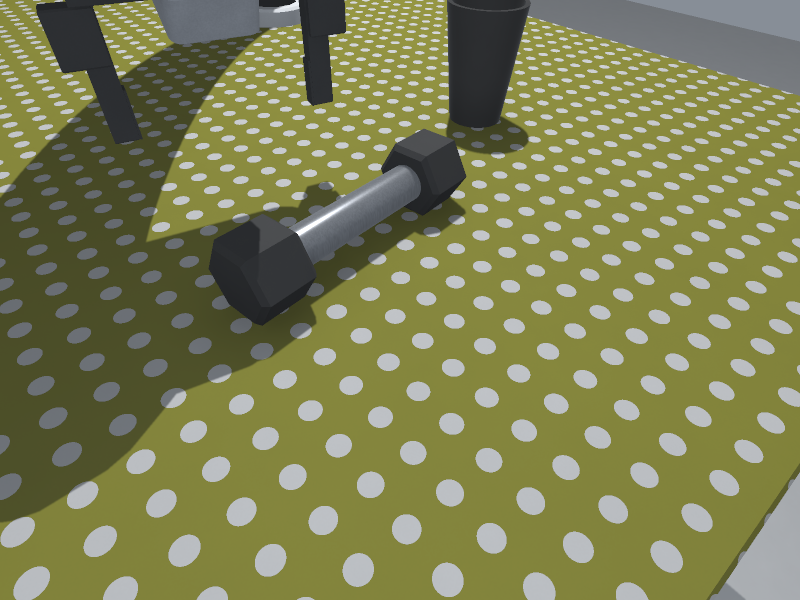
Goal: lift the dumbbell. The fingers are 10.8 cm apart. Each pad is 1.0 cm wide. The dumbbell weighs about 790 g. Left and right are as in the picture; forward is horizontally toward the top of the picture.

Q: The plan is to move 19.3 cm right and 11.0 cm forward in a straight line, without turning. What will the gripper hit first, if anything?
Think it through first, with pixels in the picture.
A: Path of the gripper's tip: (231, 118) to (504, 64)
Height above the table: 5.2 cm to 5.2 cm
After 11.4 cm, a finger hits the cup at (475, 10).
Answer: The cup
